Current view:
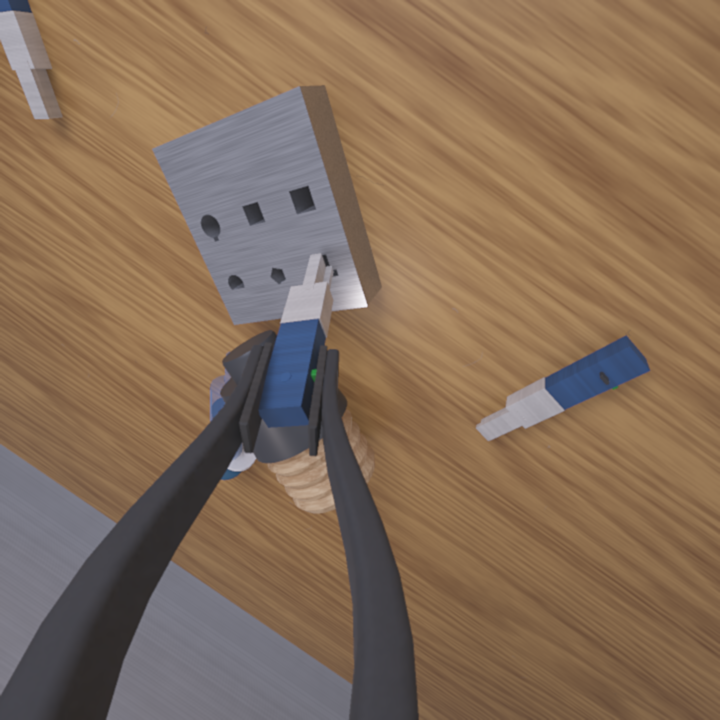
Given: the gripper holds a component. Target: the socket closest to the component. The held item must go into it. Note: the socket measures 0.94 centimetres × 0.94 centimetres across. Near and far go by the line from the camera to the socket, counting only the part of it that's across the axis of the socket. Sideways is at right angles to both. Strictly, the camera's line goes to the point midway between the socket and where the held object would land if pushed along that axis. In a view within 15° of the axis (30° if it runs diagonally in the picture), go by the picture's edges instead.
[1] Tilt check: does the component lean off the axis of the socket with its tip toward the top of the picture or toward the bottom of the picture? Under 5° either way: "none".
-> up
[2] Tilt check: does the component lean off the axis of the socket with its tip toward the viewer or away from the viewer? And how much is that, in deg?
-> 2° away
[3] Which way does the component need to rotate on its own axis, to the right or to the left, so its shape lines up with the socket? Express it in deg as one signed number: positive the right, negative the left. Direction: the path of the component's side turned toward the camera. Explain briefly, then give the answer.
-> Across its tip, its midline runs from (308, 264) to (329, 261)
Matched to the socket, that would run from (309, 266) to (329, 260)
So it's rolled about 8° to the right
=> -8
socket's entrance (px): (324, 266)
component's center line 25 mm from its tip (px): (309, 304)
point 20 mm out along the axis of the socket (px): (302, 285)
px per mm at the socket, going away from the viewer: 2.1
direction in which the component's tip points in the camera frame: [0.07, -0.74, 0.67]
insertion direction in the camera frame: [0.35, -0.52, 0.78]
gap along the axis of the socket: 3.2 mm
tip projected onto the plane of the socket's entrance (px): (322, 260)
